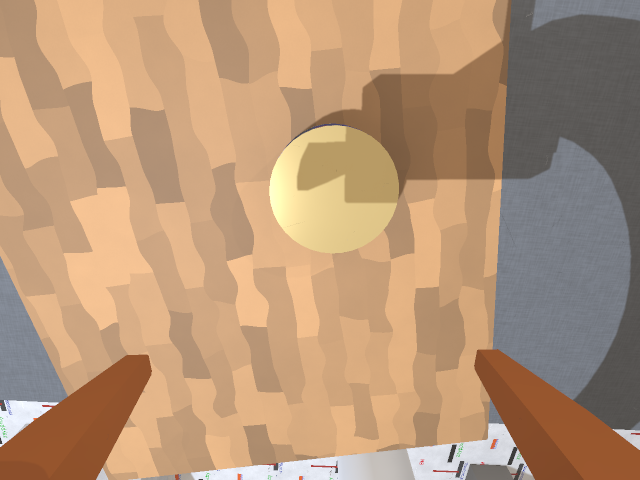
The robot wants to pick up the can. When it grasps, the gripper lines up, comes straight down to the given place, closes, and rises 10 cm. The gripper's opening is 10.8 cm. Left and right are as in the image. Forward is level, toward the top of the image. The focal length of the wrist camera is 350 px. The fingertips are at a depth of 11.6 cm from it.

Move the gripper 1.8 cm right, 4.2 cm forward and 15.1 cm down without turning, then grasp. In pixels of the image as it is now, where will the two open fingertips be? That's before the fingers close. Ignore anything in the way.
(260, 165) and (415, 164)

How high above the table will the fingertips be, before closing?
1.4 cm

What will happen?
It's held firmly, and lifts cleanly.
